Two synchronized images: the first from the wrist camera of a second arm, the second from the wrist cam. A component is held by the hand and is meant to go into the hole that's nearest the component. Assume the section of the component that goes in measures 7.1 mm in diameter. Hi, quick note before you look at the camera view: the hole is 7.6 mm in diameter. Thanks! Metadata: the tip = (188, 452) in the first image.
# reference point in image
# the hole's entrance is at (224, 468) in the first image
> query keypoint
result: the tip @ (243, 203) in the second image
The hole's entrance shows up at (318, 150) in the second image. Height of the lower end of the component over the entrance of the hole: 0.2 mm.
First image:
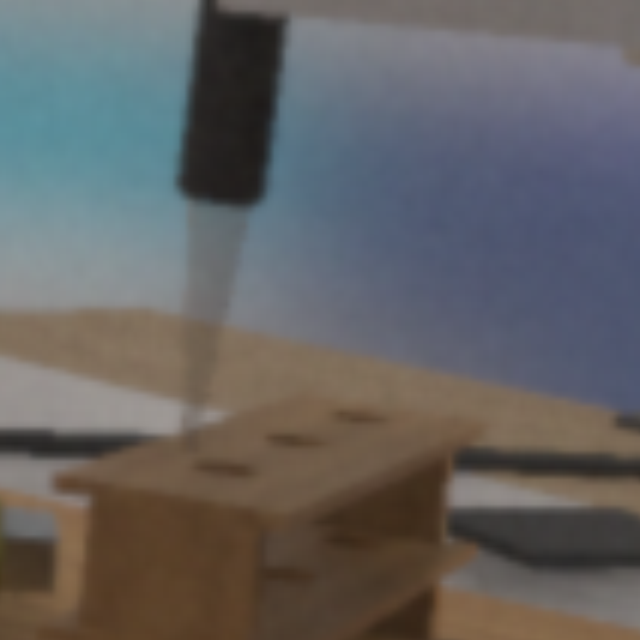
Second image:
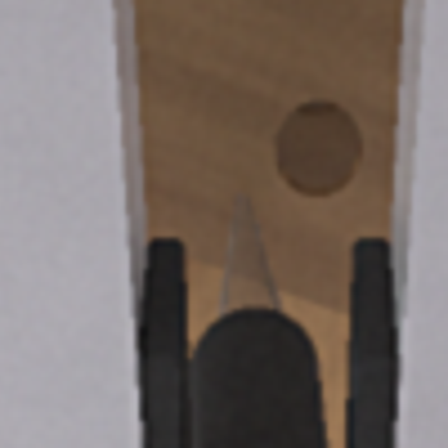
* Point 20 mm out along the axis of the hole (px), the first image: (242, 283)
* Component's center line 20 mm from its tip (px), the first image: (210, 273)
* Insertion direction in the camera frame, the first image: [-0.10, 0.99, -0.03]
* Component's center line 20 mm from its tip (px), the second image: (250, 316)
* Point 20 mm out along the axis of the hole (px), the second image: (322, 269)
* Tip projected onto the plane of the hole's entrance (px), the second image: (243, 202)
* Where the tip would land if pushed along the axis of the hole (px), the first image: (187, 454)
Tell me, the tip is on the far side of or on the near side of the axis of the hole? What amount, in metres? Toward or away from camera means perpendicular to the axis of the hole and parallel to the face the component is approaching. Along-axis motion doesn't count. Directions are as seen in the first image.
0.0065 m to the far side
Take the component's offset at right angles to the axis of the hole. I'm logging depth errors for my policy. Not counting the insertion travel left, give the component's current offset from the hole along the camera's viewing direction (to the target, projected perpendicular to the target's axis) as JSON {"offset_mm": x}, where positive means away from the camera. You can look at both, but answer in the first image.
{"offset_mm": 6.5}
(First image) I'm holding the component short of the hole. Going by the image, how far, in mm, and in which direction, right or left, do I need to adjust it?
4.2 mm, right
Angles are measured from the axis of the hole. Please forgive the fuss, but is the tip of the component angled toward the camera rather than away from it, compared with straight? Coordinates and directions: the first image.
No
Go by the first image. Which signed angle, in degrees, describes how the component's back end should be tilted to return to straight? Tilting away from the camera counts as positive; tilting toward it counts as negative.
+2.3°
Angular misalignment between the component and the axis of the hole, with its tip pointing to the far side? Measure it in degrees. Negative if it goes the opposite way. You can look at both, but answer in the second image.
1.7
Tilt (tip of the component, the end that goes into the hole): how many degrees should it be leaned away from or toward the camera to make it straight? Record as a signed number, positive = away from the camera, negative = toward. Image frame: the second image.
-1.7°
